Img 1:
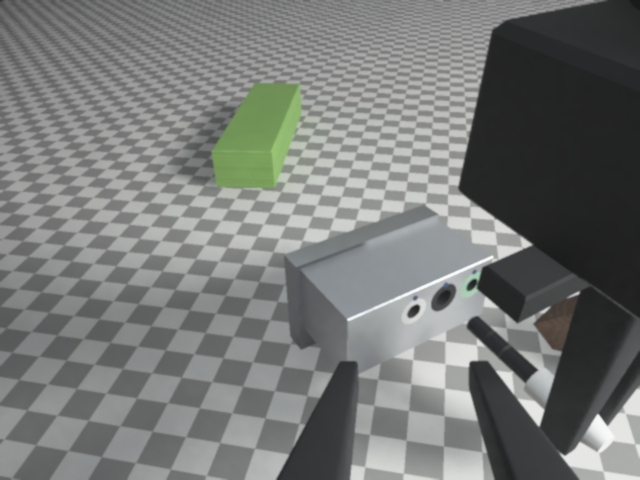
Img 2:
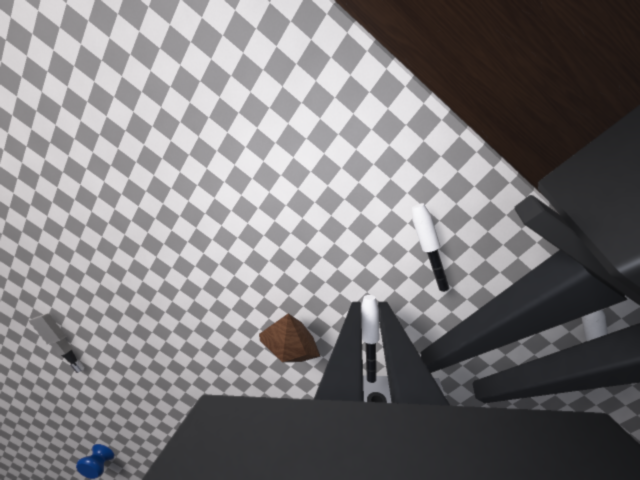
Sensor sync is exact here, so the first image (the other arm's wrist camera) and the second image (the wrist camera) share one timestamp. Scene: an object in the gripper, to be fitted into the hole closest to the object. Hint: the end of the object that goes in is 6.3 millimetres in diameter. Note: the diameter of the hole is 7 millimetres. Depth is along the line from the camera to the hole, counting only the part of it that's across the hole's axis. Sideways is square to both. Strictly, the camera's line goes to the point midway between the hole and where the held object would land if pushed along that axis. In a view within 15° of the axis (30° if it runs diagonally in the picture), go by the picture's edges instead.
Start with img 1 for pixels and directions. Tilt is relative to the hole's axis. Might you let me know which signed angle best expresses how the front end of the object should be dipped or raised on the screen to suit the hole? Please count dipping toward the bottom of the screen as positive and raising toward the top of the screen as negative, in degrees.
+3°
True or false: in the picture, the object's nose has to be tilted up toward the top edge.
False
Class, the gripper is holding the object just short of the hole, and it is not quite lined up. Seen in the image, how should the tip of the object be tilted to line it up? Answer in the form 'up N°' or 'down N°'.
down 3°
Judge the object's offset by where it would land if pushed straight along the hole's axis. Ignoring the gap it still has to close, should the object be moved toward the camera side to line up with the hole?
Yes
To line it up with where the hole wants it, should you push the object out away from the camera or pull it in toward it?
Pull in
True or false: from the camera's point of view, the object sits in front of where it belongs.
False
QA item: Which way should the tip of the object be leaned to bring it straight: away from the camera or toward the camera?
The tip should be leaned 4° away from the camera.
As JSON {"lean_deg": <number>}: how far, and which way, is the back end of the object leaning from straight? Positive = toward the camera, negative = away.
{"lean_deg": -4}
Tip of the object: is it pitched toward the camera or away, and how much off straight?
Toward, 4°
